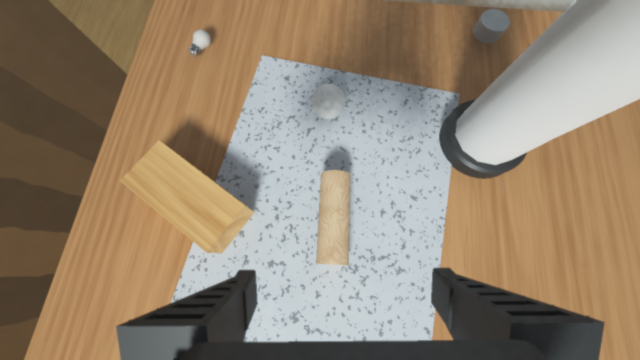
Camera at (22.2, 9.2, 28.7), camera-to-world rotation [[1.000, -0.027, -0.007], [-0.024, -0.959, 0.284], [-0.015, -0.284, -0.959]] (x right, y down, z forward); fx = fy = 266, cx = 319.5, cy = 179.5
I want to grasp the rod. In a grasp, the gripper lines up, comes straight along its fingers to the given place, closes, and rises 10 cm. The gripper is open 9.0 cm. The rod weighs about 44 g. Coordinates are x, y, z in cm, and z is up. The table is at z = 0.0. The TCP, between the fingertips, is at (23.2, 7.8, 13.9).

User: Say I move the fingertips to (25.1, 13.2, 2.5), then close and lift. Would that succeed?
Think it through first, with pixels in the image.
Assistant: Open fingertips: (307, 216) and (398, 215)
Their height above the table: 2.5 cm
Way in: clear.
The fingers overlap it by 1.2 cm from their tips.
Width at the pads: 2.9 cm
Once gripped, the pads press on it about 20° from head-on.
Weight: about 44 g
Center of mass: (334, 217)
The pads can hold that.
Answer: Yes
